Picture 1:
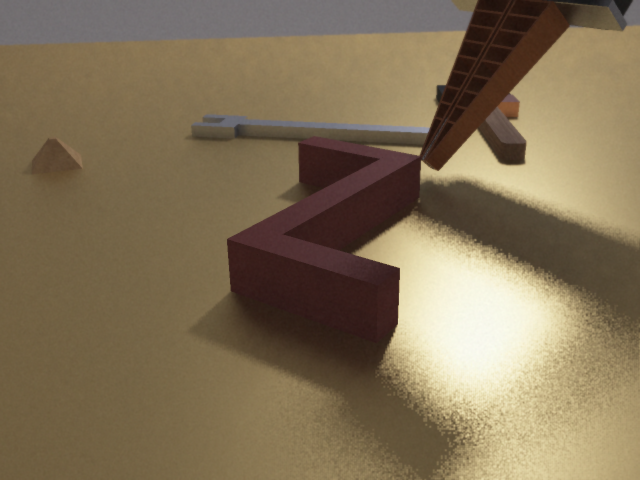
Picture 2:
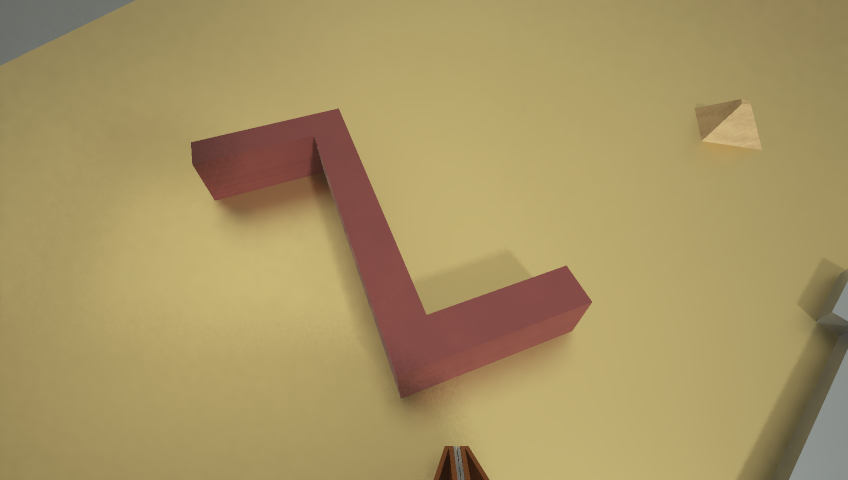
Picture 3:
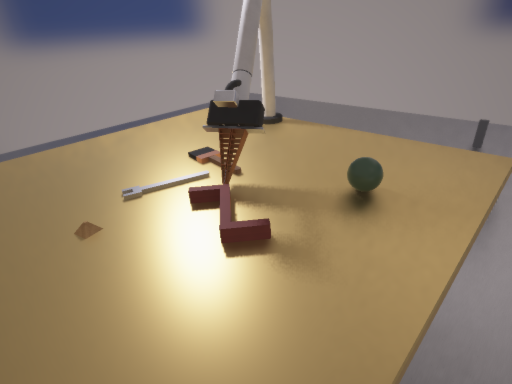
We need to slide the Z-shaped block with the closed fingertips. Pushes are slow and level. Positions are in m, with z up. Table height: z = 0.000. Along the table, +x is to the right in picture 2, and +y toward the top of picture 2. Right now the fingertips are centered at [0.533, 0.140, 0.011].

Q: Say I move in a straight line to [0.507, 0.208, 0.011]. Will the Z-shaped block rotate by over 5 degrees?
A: No.
